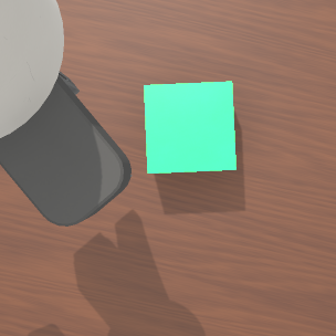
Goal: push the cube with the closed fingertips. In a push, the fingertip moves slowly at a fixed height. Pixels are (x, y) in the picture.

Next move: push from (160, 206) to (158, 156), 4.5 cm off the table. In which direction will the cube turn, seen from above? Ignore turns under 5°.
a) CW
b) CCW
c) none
a
